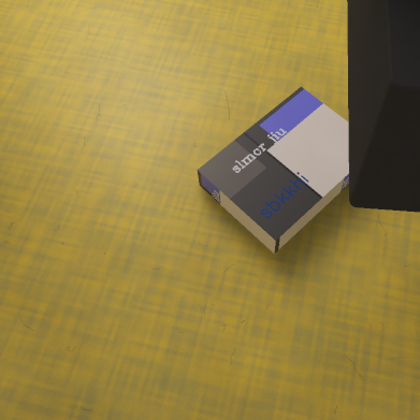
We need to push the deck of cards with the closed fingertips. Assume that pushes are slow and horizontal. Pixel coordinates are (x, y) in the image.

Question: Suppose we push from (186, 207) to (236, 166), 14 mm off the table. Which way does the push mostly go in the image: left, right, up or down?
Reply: right

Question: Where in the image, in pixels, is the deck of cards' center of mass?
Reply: (288, 165)

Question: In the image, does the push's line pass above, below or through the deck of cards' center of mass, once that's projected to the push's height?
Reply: Above it

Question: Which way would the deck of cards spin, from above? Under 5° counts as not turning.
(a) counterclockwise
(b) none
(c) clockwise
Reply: c
